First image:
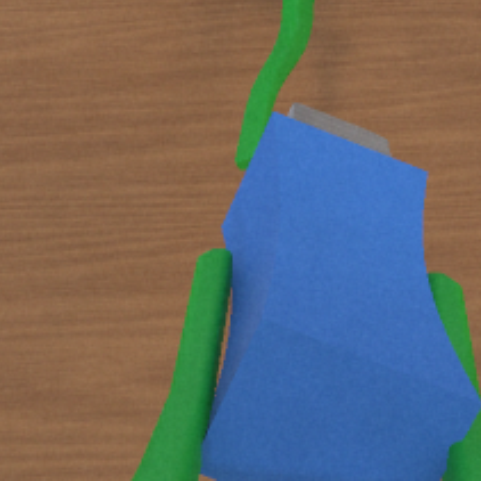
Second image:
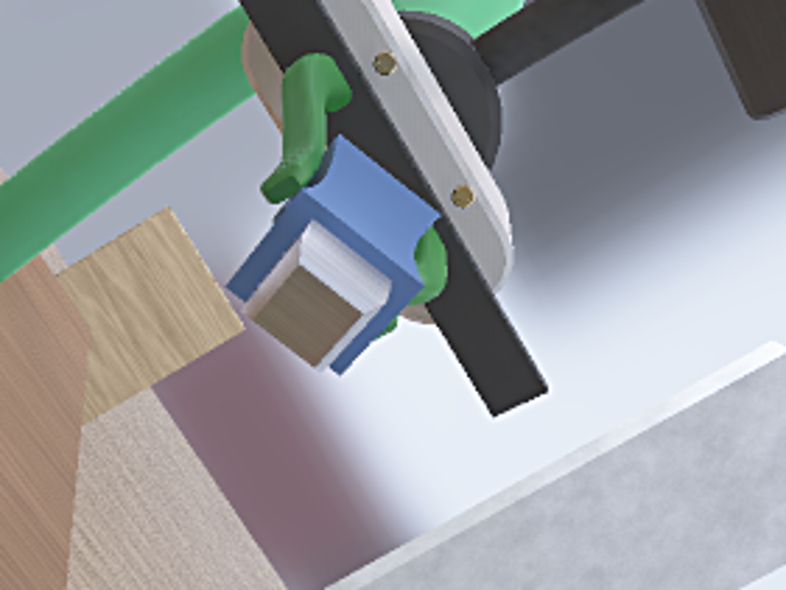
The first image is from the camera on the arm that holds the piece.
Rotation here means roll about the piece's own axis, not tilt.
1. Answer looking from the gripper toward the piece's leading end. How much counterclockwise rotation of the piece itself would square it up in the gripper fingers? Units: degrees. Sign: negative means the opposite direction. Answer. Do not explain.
20
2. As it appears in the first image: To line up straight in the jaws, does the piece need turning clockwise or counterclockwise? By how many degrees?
20° counterclockwise
